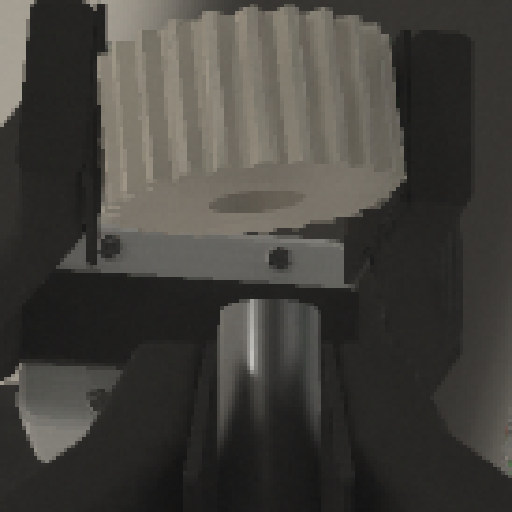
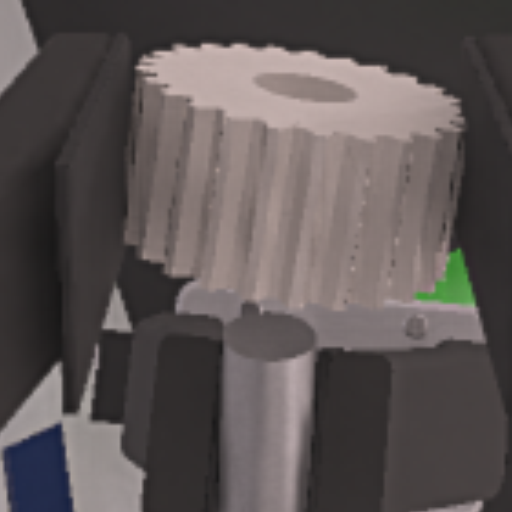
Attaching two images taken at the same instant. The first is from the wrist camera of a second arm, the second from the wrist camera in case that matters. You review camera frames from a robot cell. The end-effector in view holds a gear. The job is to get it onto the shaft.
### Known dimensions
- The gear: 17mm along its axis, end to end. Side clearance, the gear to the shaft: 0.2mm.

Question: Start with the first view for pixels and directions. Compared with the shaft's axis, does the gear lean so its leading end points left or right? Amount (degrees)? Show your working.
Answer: Leading end at (256, 202)
10 mm back along its center line: (247, 118)
If it were straight, that would be at (256, 122)
The difference has a component of 8.5 px left
At about 8.55 px/mm, that's 8.5 / 8.55 = 1.0 mm
Its rear end leans asin(1.0 / 10) = 6° that way, so its leading end points right
Answer: right, 6 degrees
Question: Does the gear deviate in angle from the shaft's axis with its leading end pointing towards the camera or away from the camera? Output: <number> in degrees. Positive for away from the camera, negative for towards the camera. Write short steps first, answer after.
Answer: Leading end at (256, 202)
10 mm back along its center line: (247, 118)
If it were straight, that would be at (256, 122)
The difference has a component of 4.6 px towards the camera
At about 3.52 px/mm, that's 4.6 / 3.52 = 1.3 mm
Its rear end leans asin(1.3 / 10) = 7° that way, so its leading end points away from the camera
Answer: 7
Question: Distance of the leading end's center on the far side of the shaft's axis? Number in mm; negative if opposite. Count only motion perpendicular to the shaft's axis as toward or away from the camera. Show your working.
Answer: Leading end at (256, 202), shaft at (269, 313)
Gap along the axis ≈ 15.3 mm
Pushed straight on, it lands at (255, 329)
Its miss has a component of 16.2 px away from the camera
Scale that way ≈ 2.52 px/mm
Offset = 16.2 / 2.52 = 6.4 mm
Answer: 6.4
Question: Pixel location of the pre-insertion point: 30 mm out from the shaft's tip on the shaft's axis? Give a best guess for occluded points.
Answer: (269, 61)
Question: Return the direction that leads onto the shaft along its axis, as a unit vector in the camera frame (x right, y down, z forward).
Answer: [0.00, 0.95, -0.30]
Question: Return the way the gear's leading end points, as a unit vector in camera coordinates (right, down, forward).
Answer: [0.10, 0.98, -0.17]
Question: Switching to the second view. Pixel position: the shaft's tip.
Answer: (269, 335)
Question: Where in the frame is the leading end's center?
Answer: (280, 240)
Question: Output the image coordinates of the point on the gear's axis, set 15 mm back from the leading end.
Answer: (302, 105)
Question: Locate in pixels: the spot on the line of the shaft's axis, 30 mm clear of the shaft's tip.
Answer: (279, 88)
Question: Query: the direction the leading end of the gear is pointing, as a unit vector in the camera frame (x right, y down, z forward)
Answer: [-0.15, 0.97, 0.16]
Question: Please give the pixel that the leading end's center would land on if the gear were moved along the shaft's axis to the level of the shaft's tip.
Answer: (275, 367)
